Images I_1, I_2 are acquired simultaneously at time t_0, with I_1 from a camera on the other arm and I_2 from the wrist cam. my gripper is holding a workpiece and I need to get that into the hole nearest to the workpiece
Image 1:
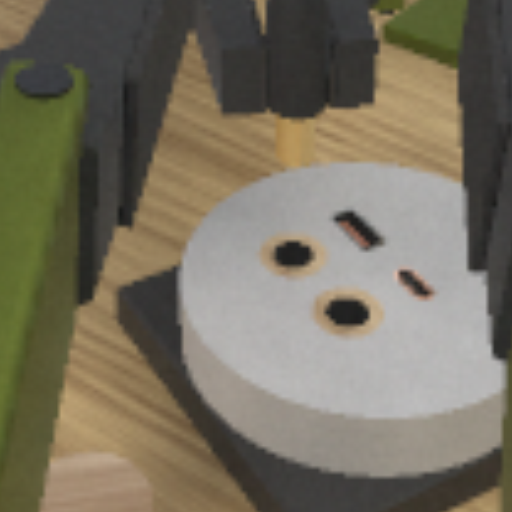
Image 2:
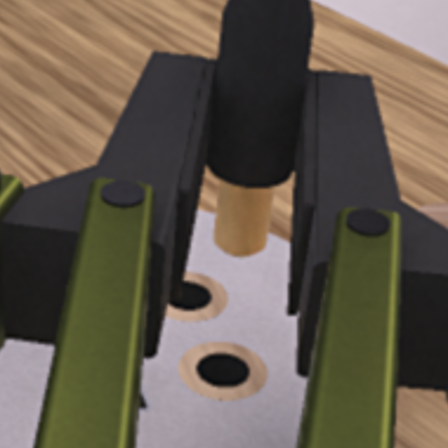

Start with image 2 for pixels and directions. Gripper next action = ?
It's lined up and straight, so guide it straight in.
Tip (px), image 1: (295, 159)
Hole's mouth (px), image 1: (293, 254)
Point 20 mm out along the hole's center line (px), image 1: (295, 178)
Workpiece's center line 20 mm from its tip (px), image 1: (297, 76)
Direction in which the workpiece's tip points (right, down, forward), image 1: [0.01, 0.88, 0.48]
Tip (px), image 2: (239, 246)
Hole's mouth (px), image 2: (223, 370)
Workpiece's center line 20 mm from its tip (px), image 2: (254, 128)
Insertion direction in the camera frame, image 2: [-0.07, 0.89, 0.45]
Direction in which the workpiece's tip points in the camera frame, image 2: [-0.08, 0.89, 0.45]
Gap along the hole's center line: 24.7 mm
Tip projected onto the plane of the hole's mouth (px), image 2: (222, 371)
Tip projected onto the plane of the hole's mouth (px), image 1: (293, 254)
